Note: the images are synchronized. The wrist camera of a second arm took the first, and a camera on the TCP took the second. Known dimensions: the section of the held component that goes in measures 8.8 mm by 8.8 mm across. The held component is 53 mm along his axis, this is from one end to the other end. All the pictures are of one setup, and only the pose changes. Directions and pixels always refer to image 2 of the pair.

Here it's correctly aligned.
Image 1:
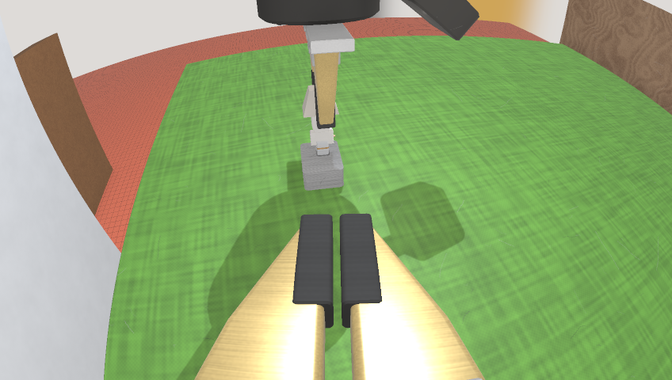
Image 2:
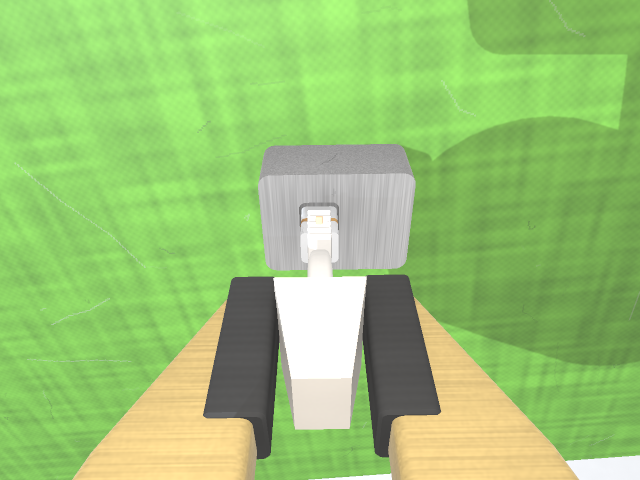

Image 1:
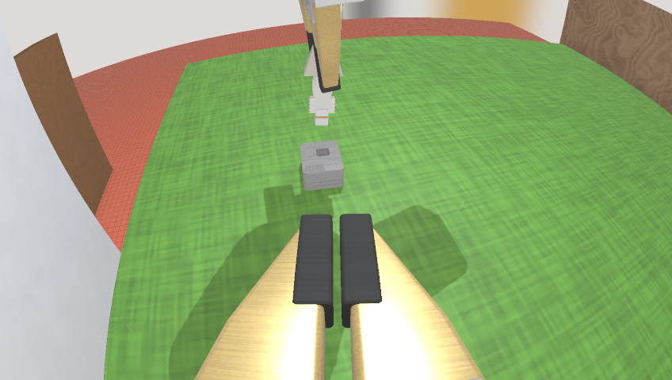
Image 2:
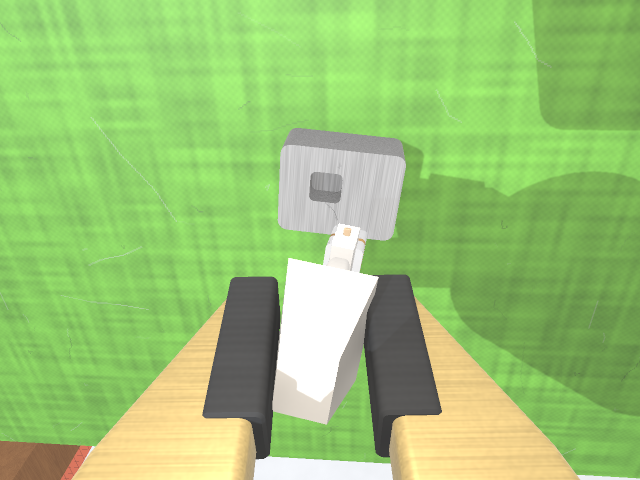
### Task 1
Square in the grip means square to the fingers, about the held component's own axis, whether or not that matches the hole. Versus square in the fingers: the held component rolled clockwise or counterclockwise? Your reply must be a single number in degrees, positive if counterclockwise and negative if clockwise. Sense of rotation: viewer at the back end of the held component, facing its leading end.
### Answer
-8.6
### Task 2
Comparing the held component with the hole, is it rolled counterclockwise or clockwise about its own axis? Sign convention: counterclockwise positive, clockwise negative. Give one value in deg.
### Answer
-2.4
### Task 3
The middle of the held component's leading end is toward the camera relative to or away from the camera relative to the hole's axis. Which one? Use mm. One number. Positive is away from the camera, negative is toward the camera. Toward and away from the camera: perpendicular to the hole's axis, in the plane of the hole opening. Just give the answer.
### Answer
0.3
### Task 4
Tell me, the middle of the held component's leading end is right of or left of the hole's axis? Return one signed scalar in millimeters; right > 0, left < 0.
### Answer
8.3
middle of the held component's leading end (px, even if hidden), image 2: [348, 242]
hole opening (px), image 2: [325, 187]
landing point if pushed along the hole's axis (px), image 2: [351, 191]

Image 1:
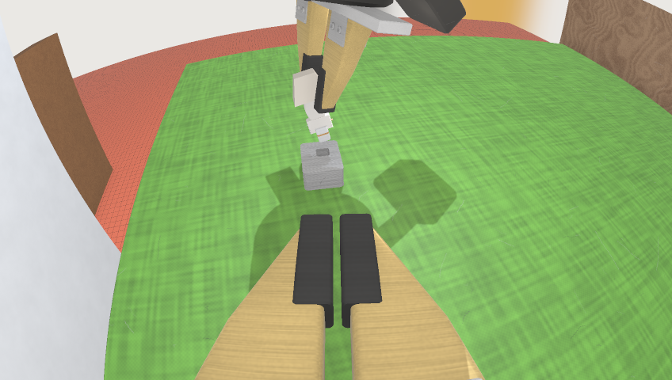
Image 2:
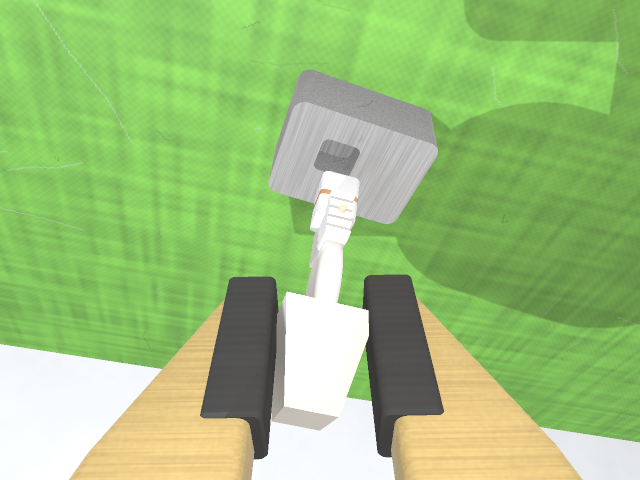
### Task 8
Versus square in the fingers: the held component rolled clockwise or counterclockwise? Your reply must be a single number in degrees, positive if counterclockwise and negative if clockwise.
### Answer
-13.9
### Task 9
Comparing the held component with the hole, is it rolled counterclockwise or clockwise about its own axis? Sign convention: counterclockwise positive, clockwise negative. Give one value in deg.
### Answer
4.1
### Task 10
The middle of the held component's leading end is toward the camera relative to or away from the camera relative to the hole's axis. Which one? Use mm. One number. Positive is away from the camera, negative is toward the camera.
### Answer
-1.7
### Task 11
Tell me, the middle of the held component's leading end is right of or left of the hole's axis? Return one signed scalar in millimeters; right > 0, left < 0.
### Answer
0.7
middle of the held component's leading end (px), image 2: [337, 185]
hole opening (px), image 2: [336, 159]
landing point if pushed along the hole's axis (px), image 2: [339, 153]

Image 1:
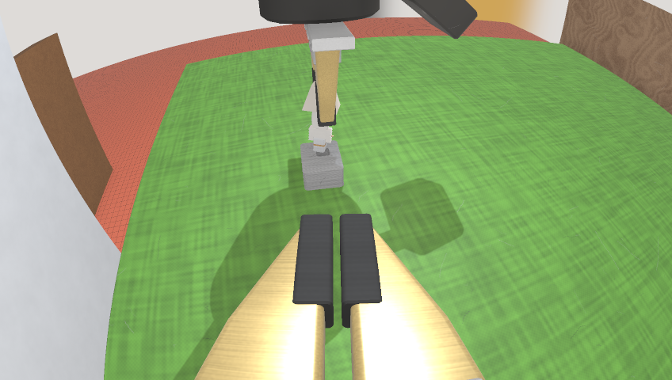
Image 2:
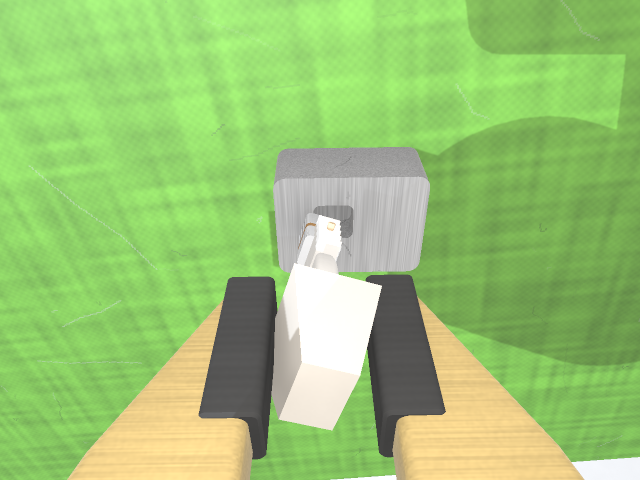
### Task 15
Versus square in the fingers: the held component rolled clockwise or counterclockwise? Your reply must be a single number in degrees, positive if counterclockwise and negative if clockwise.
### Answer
-18.1
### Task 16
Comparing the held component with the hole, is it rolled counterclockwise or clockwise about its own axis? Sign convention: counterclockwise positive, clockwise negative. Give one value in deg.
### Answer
-18.1
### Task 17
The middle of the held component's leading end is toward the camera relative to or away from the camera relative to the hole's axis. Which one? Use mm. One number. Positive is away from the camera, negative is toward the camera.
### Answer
1.8
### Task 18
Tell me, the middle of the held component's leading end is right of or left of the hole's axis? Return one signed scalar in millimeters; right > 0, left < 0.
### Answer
-3.7
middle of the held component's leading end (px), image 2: [319, 230]
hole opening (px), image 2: [333, 222]
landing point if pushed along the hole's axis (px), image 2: [319, 228]

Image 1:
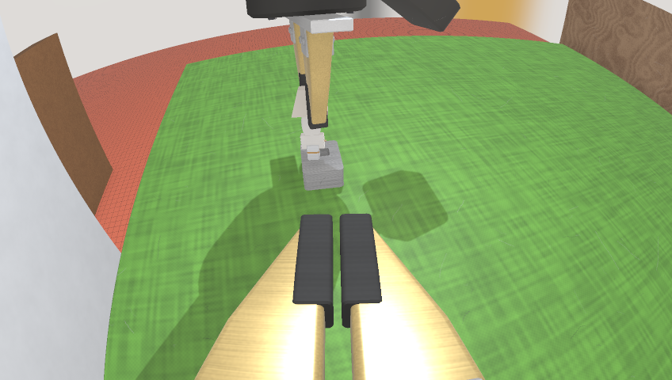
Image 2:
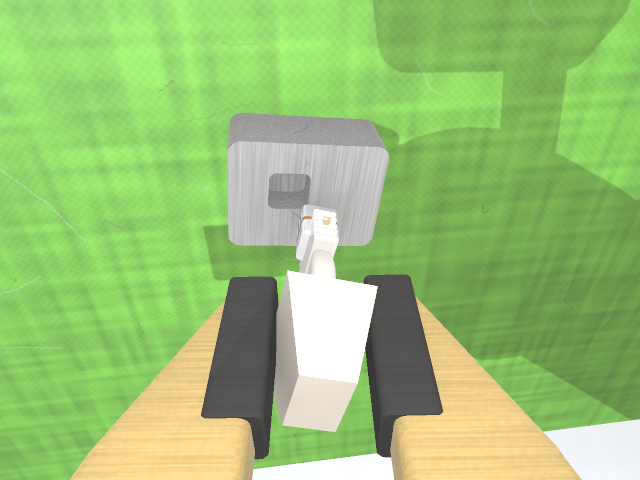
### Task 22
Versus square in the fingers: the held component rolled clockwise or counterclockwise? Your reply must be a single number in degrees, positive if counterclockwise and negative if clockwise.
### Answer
-14.1
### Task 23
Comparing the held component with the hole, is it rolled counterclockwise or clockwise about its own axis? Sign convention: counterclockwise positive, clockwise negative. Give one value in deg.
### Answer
-7.3
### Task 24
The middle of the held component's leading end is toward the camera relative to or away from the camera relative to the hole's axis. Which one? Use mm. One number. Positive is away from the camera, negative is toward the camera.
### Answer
8.7
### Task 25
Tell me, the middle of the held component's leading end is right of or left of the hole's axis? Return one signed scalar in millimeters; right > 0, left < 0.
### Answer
5.5
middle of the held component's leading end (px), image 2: [316, 220]
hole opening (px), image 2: [289, 191]
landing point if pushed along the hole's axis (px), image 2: [316, 216]
